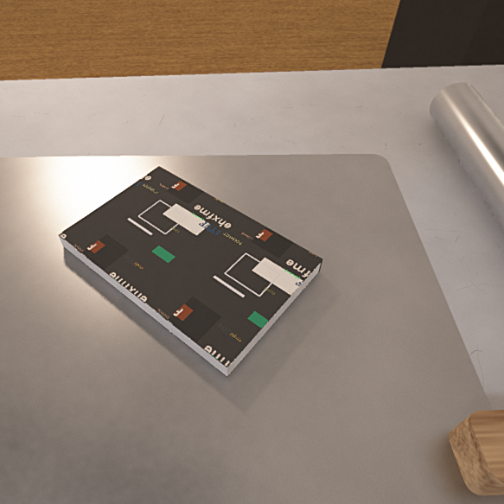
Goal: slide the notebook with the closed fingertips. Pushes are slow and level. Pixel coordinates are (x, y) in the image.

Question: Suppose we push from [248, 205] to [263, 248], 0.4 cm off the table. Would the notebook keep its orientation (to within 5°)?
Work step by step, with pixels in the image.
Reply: In the image, it goes mostly down.
The center of mass is at [187, 252].
The push's line passes right of the center of mass.
Pushing down, right of the center of mass, turns it clockwise.
Answer: No.
